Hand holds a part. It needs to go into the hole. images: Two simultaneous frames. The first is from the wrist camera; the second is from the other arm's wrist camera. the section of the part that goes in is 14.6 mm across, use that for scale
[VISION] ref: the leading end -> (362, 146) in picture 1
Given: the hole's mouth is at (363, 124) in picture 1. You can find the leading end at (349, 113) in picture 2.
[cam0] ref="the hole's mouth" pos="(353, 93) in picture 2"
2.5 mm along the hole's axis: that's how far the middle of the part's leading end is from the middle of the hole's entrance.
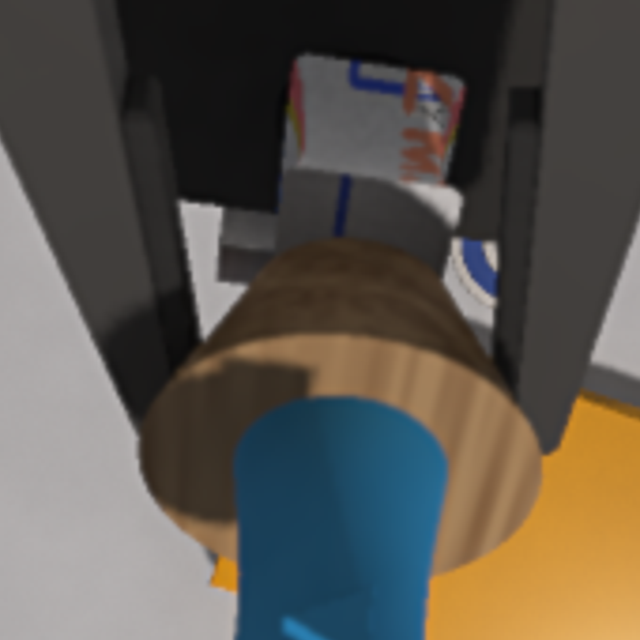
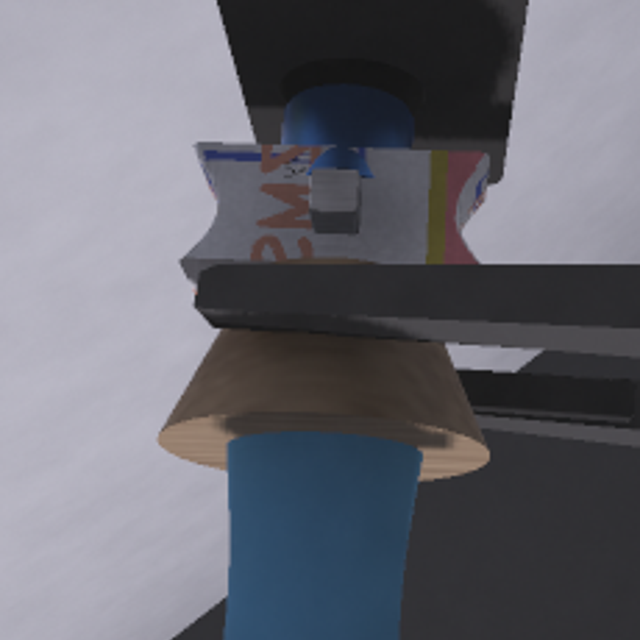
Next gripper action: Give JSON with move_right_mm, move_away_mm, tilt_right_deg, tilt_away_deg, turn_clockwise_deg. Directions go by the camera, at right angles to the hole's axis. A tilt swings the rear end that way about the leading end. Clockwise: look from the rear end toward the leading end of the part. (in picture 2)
{"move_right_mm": 0.3, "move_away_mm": -0.1, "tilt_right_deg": 0, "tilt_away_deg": 0, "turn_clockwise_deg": 0}
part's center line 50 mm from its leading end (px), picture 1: (333, 592)
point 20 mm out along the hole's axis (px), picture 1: (354, 283)
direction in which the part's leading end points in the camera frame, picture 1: [0.02, -0.87, 0.50]
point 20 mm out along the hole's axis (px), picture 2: (341, 258)
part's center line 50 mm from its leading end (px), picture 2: (316, 573)
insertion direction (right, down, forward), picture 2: [0.03, -0.91, 0.41]
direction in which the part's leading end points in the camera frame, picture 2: [0.03, -0.91, 0.41]
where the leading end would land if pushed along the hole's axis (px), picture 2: (350, 93)
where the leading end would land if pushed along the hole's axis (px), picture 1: (363, 127)
